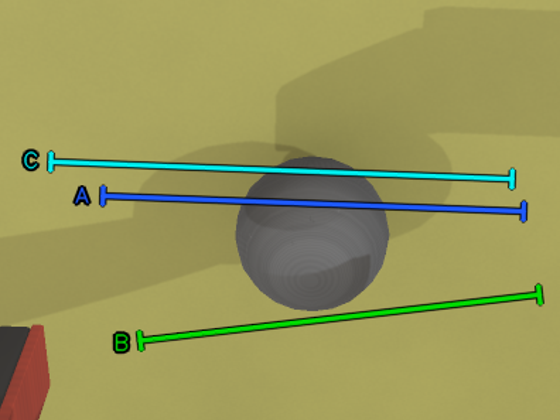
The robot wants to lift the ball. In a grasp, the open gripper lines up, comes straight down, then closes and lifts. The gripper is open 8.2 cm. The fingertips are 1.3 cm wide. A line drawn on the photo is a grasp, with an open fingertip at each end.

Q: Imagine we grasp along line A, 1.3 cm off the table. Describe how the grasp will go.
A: It's held firmly, and lifts cleanly.
